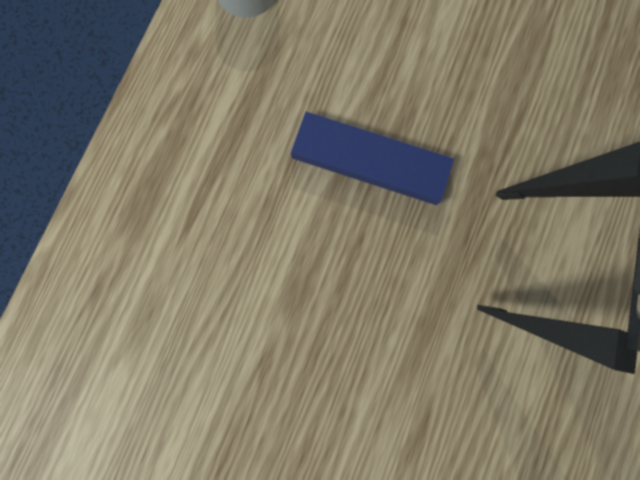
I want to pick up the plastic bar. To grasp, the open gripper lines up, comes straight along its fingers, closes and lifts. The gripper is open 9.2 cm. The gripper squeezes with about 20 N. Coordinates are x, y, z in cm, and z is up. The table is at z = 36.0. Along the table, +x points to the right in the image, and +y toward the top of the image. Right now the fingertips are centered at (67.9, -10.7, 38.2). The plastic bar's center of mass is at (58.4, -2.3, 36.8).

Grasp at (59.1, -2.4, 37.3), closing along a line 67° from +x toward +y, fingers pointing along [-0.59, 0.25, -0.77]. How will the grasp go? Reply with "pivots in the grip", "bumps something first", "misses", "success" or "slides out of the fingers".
success
